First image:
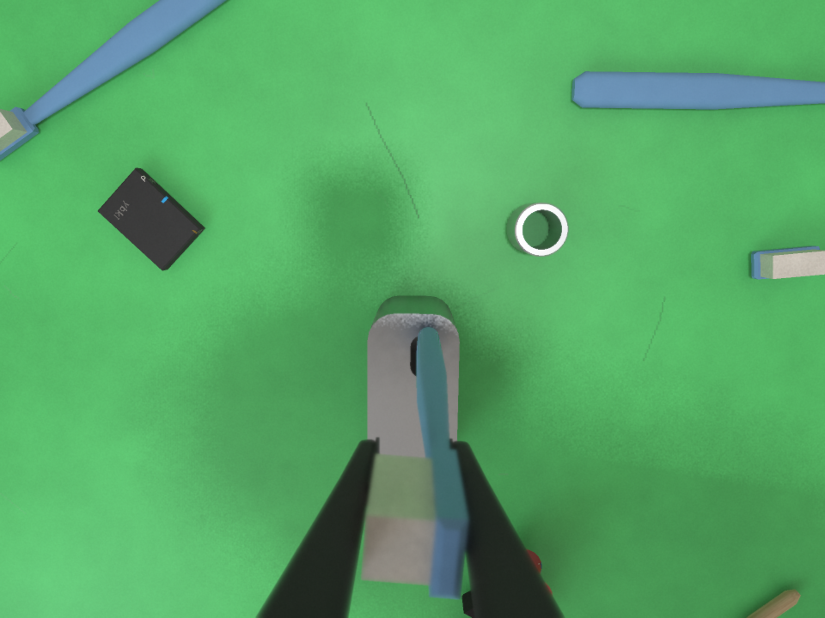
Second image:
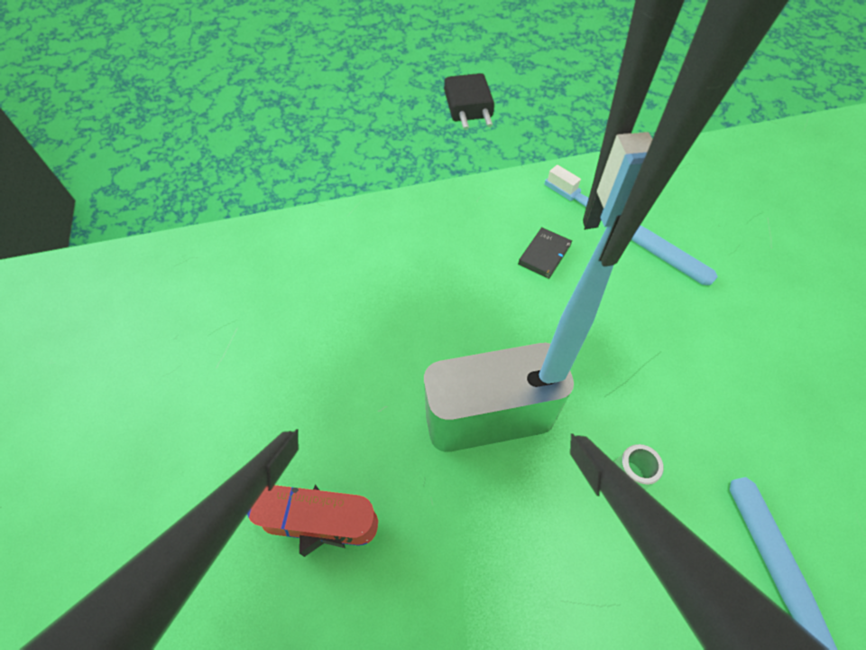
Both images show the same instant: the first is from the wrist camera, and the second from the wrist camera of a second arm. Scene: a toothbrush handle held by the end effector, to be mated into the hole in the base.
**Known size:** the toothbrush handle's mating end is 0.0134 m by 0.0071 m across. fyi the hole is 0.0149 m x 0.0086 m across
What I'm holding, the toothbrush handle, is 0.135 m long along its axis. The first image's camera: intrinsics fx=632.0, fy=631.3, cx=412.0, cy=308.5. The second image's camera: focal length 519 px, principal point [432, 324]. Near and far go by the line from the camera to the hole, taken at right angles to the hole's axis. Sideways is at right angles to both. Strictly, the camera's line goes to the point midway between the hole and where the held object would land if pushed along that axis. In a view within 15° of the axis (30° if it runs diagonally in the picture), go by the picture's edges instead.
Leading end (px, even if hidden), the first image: [427, 344]
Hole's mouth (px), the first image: [422, 356]
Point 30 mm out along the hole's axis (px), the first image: [423, 379]
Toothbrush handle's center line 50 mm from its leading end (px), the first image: [431, 383]
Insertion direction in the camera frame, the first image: [0.01, -0.15, 0.99]
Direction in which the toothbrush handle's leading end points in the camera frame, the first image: [0.00, -0.15, 0.99]
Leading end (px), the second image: [551, 378]
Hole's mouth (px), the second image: [541, 377]
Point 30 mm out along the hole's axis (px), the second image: [553, 347]
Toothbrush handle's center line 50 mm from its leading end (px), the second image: [574, 324]
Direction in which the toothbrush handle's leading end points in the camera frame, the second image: [0.01, 0.52, 0.85]
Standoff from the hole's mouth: 0.2 mm
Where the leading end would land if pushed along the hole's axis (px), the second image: [551, 378]
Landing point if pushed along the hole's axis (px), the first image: [427, 344]
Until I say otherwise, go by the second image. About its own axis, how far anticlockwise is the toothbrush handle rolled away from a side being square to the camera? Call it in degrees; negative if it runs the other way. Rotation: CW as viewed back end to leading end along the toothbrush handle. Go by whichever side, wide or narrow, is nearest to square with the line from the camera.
34
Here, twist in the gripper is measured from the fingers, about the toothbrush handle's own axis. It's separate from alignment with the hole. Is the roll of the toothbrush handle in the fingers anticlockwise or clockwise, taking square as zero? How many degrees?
Clockwise, 4°
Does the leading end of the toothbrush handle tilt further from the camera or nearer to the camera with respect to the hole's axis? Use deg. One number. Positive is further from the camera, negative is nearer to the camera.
0
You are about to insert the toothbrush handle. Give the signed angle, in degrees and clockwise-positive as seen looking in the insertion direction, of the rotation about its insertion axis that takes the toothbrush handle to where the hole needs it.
-4°
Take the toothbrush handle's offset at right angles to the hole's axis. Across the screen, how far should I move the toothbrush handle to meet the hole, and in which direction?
4.3 mm to the left
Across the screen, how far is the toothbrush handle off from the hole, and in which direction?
4.3 mm to the right
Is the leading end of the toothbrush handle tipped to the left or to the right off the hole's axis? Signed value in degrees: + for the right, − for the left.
0
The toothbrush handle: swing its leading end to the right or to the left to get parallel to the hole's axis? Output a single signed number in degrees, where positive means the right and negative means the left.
0
